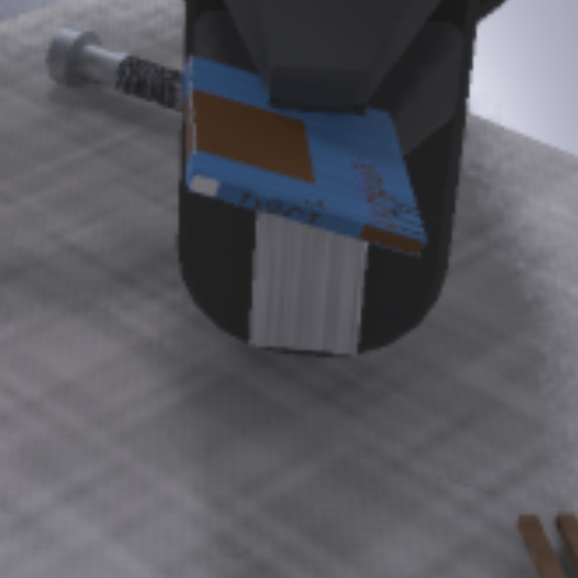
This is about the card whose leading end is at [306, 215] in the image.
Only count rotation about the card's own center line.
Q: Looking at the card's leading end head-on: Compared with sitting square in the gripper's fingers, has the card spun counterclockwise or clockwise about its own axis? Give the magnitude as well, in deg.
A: 17° clockwise
